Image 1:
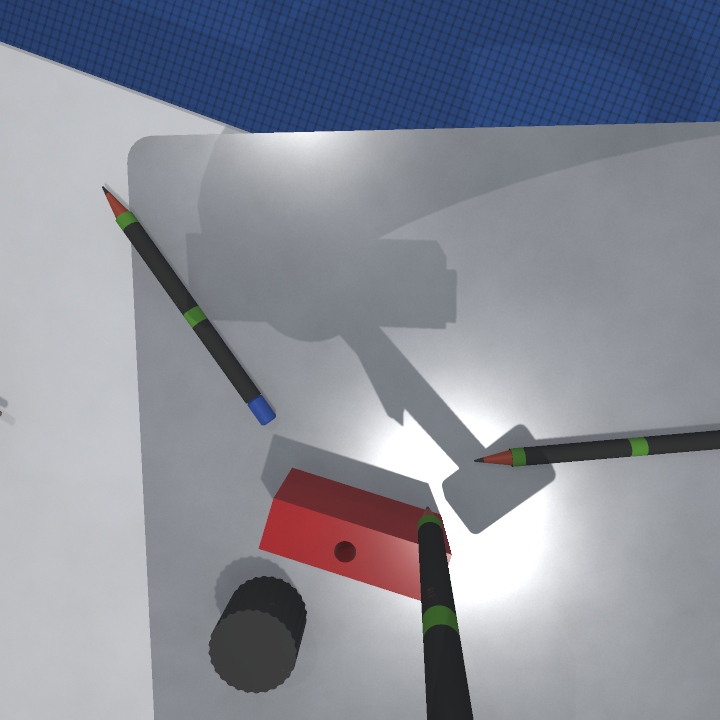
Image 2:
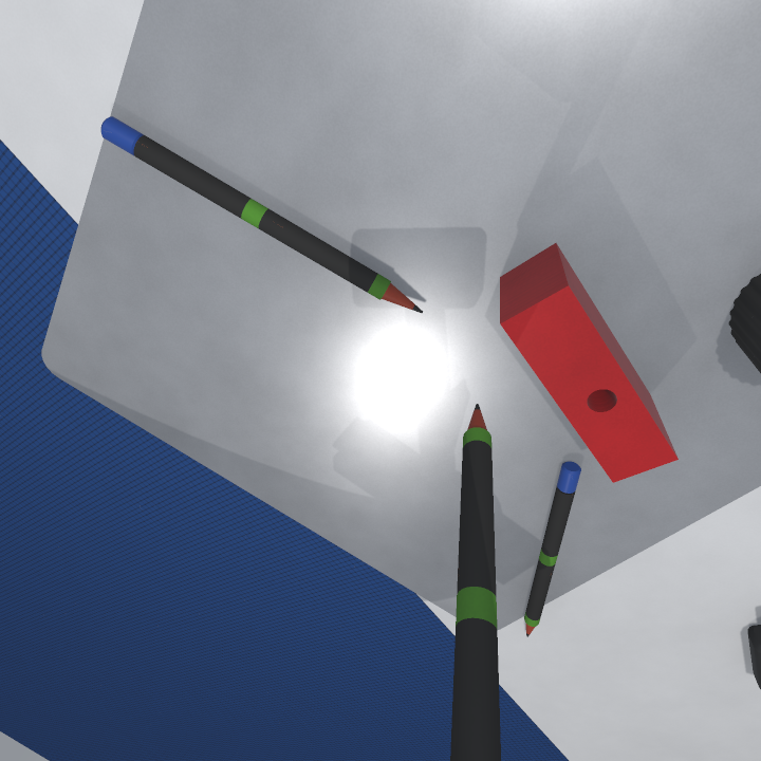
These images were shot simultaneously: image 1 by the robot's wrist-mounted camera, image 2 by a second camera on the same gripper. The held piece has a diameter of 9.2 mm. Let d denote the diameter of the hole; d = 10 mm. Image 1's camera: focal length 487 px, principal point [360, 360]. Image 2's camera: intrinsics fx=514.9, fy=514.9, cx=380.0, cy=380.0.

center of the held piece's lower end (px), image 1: [427, 507]
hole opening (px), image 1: [345, 551]
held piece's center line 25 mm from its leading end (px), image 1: [430, 534]
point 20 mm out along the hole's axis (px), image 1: [340, 575]
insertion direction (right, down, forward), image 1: [0.05, -0.10, 0.99]
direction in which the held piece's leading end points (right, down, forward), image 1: [0.10, -0.10, 0.99]
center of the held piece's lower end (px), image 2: [477, 404]
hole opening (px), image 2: [601, 400]
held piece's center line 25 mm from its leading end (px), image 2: [477, 451]
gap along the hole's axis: 10 mm
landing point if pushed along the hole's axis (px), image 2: [478, 389]
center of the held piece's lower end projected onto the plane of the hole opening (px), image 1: [425, 498]
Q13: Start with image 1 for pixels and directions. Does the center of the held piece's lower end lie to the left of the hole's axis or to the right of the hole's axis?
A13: right
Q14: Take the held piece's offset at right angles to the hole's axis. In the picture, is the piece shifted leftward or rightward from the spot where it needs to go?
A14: It's shifted rightward.
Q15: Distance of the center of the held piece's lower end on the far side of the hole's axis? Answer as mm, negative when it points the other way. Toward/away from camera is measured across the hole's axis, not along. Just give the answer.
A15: -25
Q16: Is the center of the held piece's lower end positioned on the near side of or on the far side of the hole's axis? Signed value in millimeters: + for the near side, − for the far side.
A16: 25
